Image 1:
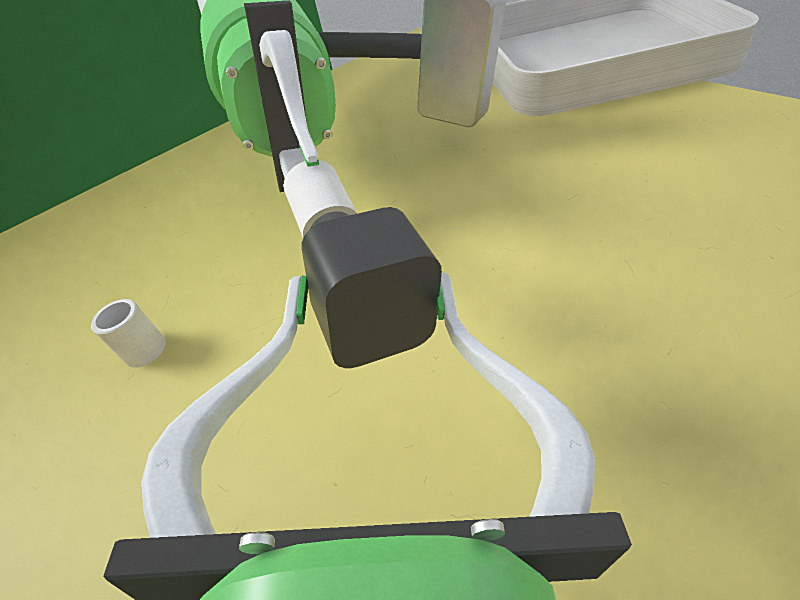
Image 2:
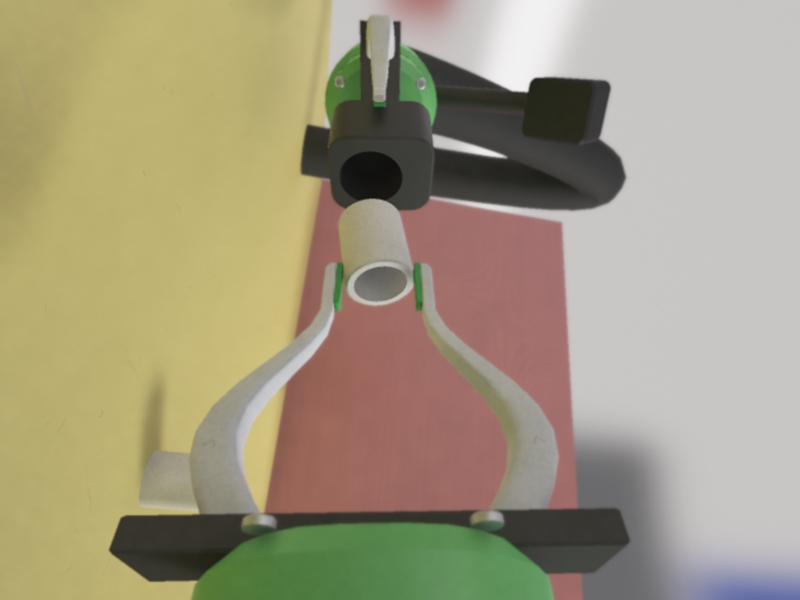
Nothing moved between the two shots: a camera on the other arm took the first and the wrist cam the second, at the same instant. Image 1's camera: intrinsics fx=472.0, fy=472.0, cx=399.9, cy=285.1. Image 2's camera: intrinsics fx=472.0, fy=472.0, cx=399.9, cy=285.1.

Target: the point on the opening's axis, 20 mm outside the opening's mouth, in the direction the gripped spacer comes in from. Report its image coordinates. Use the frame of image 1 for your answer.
[335, 233]
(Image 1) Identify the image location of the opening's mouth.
[355, 271]
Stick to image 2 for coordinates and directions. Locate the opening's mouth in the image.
[371, 178]
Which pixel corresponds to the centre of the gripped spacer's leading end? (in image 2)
[369, 223]
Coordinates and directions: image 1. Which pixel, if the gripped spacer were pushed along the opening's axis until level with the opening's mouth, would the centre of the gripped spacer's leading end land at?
[354, 271]
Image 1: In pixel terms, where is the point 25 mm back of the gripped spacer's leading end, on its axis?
[311, 183]
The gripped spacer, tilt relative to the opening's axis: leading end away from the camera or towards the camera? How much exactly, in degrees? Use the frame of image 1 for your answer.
Away, 8 degrees
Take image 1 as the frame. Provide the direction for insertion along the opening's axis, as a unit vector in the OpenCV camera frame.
[0.39, 0.64, -0.66]
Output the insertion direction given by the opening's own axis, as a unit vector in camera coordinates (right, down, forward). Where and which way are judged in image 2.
[-0.02, -0.76, 0.65]
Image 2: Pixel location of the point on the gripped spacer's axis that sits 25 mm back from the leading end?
[380, 282]
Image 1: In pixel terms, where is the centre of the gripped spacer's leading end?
[331, 229]
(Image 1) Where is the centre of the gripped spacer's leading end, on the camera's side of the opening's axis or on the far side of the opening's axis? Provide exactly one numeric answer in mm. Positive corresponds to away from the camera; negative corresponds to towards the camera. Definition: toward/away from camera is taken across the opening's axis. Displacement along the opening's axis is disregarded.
-0.2
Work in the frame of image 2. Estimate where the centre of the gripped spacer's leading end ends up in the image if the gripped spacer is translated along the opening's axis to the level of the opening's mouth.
[371, 179]
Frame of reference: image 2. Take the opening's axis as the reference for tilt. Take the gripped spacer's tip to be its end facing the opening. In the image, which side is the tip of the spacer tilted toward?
Left
